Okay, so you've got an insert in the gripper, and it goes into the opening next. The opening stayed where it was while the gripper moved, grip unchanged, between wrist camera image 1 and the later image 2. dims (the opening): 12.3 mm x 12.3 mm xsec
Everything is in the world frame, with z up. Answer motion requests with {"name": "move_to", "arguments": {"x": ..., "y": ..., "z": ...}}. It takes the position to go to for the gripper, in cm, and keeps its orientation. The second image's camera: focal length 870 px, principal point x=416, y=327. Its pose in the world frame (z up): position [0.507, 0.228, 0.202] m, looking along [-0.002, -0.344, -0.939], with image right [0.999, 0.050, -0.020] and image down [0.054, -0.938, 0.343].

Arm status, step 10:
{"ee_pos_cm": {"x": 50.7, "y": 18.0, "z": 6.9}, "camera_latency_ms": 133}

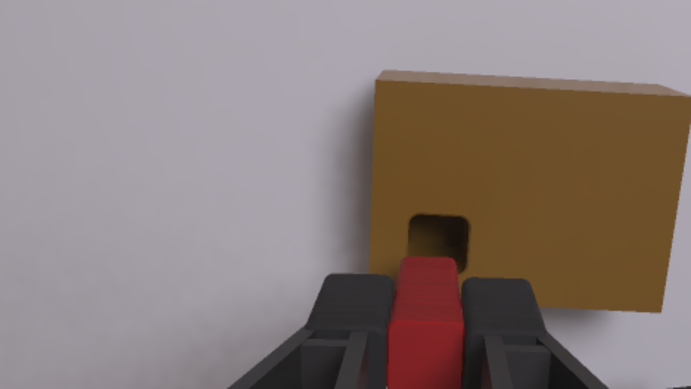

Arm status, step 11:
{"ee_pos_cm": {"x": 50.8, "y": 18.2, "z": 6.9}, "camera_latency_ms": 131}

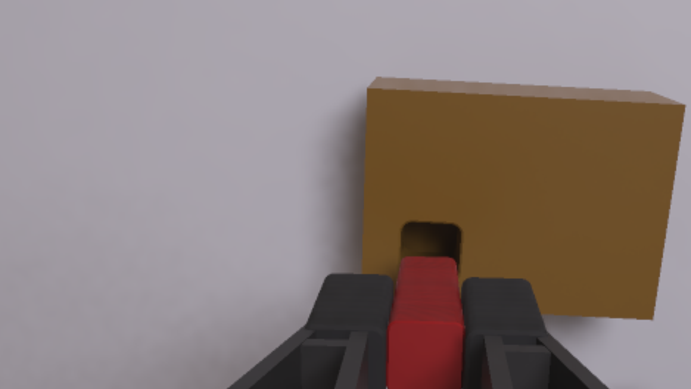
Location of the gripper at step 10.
{"x": 50.7, "y": 18.0, "z": 6.9}
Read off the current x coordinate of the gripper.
50.8
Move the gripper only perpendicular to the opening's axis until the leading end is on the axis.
{"name": "move_to", "arguments": {"x": 50.8, "y": 18.5, "z": 6.9}}
